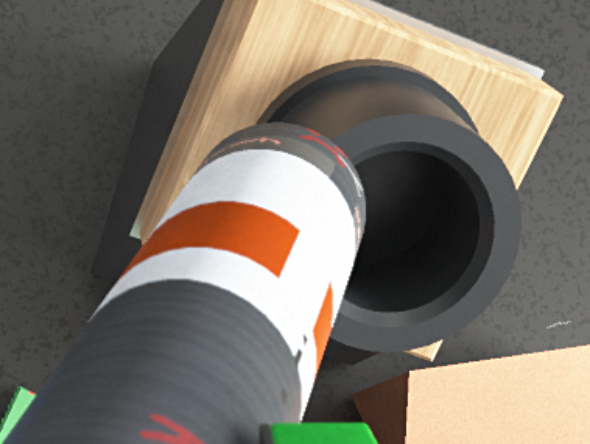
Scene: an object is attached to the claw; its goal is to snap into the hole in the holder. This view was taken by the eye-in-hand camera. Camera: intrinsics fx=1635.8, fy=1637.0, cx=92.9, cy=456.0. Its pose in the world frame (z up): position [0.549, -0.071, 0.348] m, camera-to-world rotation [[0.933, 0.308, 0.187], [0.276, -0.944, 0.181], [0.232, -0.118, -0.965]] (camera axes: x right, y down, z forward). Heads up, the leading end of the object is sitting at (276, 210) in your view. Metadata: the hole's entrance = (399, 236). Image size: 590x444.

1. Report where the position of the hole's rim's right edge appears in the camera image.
(482, 235)
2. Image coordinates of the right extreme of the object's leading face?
(365, 216)
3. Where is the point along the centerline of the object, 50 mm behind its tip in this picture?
(221, 318)
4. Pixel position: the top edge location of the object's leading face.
(280, 122)
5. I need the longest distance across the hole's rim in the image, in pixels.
173 px
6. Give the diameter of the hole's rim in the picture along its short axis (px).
156 px
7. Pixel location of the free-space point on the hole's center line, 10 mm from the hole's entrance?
(412, 254)
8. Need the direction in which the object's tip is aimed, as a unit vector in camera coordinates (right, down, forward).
[0.24, -0.42, 0.88]
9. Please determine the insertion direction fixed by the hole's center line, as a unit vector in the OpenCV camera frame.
[-0.04, -0.42, 0.91]
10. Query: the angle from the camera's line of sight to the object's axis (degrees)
18.3 deg
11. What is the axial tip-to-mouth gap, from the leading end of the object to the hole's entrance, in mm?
14.3 mm
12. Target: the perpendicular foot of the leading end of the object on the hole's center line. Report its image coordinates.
(418, 262)
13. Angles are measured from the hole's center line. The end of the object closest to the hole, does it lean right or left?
It leans right.
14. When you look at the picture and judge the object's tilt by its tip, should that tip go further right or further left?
The tip should go further left.
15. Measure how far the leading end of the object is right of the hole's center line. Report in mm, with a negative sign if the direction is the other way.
-23.3
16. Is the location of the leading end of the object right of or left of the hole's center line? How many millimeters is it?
Left, 23.3 mm
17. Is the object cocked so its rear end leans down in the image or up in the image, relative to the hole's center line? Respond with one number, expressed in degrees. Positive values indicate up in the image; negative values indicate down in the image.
-0.8
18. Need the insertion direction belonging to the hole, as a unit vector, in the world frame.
[0.00, 0.55, -0.84]
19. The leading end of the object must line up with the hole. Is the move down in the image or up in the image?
Down
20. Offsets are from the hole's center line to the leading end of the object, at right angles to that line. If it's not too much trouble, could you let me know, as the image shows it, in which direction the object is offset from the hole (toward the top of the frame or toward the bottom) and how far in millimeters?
Toward the top of the frame, 9.0 mm
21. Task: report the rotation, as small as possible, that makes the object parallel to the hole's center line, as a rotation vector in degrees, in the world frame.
[-7, 13, 8]
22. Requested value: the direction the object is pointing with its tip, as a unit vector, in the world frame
[0.26, 0.62, -0.74]
